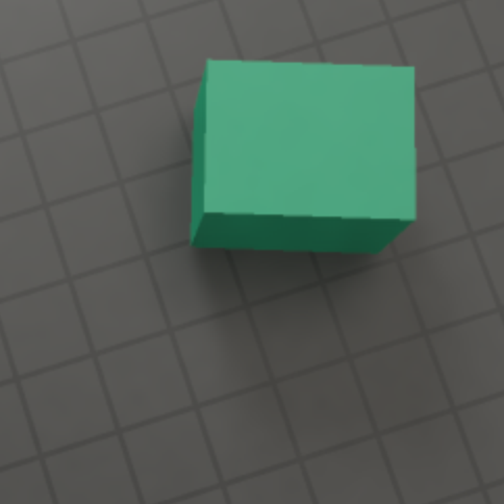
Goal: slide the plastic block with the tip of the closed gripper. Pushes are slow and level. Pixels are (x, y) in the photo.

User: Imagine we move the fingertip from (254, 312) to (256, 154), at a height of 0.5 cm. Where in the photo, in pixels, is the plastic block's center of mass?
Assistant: (296, 161)

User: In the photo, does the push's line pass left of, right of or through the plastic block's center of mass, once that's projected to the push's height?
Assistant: Left of it

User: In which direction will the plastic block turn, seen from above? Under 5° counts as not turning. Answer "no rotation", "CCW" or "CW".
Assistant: CW
